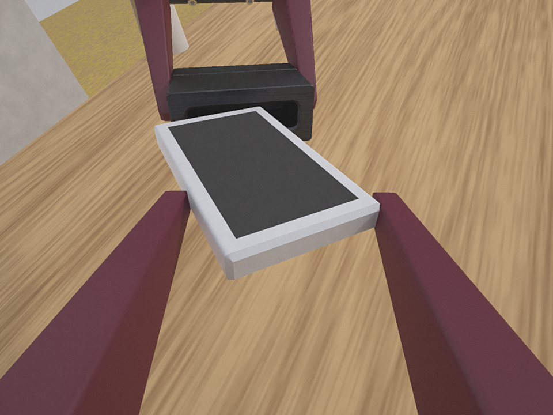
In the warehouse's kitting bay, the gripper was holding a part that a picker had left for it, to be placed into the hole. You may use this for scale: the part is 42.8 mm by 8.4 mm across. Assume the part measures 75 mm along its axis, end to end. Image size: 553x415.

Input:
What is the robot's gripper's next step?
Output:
Tilt the part's tail end 15.9° left and 5.4° toward the camera, pivoting on its leading end. Shift the part 1.37 cm right and 0.27 cm away from the camera. Then guide it straight in.

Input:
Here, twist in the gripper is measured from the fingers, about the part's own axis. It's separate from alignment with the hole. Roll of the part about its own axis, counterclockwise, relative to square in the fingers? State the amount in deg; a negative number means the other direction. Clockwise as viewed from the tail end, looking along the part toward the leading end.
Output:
-0.8
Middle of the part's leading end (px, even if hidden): (210, 124)
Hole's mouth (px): (244, 119)
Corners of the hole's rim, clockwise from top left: (186, 109), (298, 101), (297, 127), (190, 136)
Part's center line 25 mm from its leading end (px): (234, 151)
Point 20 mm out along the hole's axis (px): (250, 138)
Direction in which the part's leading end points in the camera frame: [-0.46, -0.55, 0.70]
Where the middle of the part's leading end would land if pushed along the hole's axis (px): (210, 118)
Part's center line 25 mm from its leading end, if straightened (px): (213, 151)
